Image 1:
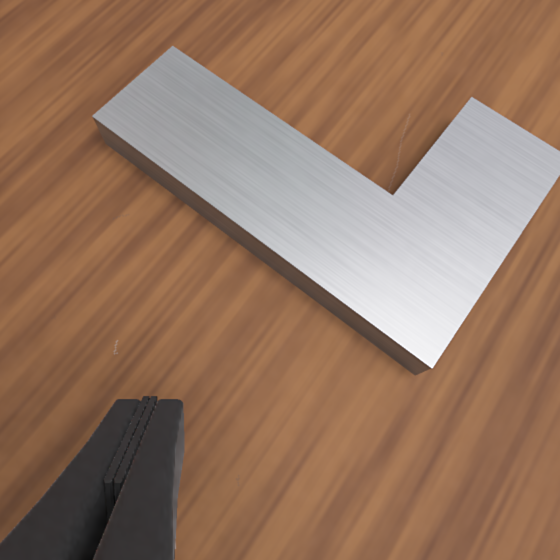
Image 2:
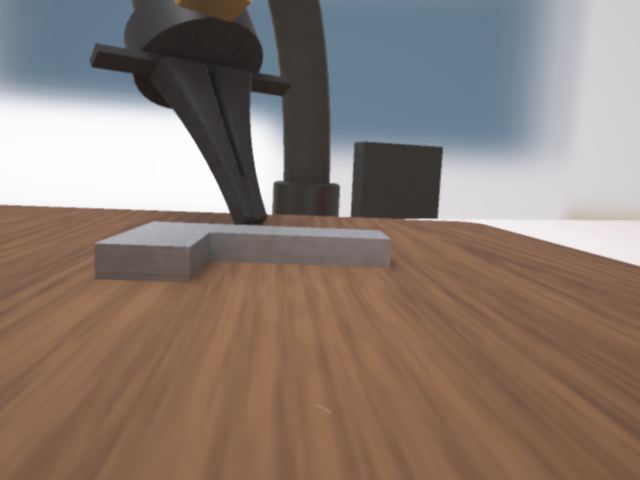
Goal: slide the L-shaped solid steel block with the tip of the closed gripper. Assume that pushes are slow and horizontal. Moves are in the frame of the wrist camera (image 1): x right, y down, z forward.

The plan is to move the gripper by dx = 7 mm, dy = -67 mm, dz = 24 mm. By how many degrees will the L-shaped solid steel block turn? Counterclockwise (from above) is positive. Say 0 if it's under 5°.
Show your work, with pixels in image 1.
The push goes from [151, 423] to [201, 141].
In image 1, it goes mostly up.
The center of mass is at [339, 197].
The push's line passes left of the center of mass.
Pushing up, left of the center of mass, turns it clockwise.
Answer: -20

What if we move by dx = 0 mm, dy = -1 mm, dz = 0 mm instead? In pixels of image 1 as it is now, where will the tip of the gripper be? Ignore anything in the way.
[151, 418]

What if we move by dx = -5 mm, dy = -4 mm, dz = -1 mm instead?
[125, 407]
